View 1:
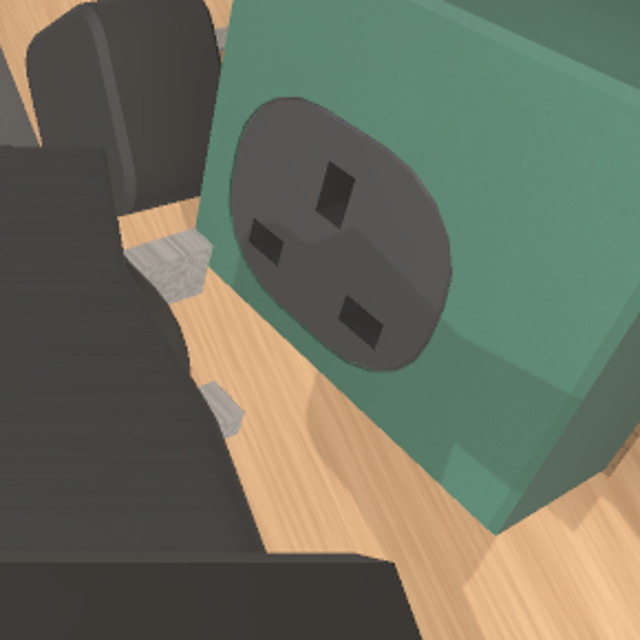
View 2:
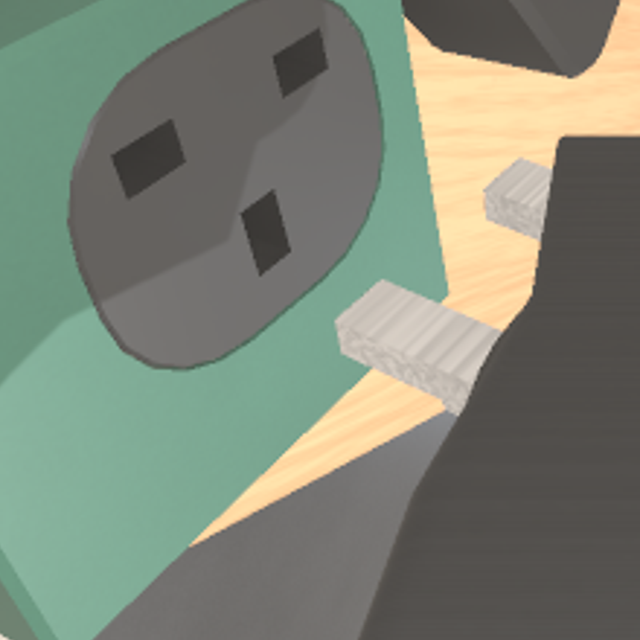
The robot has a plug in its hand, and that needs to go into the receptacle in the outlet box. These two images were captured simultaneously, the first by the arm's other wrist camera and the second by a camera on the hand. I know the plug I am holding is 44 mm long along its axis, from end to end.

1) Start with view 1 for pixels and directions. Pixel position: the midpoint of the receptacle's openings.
(323, 234)
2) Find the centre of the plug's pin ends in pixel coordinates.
(191, 302)
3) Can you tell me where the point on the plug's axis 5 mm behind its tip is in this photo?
(161, 313)
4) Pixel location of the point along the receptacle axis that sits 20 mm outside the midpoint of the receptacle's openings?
(220, 274)
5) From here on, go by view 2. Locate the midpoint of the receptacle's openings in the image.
(251, 180)
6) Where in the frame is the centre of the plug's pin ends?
(442, 317)
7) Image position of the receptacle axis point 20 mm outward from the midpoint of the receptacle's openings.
(392, 231)
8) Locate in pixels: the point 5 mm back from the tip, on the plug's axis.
(482, 335)
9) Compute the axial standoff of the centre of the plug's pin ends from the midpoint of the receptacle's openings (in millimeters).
30.1 mm
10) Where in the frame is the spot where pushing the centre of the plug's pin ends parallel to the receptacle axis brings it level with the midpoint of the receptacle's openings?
(221, 232)
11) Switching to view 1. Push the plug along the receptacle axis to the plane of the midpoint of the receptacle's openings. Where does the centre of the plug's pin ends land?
(356, 237)
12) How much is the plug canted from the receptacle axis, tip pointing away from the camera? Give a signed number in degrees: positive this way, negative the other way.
2
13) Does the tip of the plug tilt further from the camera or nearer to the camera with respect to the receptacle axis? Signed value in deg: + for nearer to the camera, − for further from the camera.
-2
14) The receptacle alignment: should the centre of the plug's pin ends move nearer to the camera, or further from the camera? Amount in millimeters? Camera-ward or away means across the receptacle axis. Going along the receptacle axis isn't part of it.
Further, 6.3 mm
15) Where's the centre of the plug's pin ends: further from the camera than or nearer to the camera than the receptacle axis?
Nearer
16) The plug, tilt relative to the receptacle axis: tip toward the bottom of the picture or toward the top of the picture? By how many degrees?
Down, 2°
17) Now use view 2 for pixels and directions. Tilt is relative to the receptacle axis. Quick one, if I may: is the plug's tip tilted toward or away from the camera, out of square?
Toward
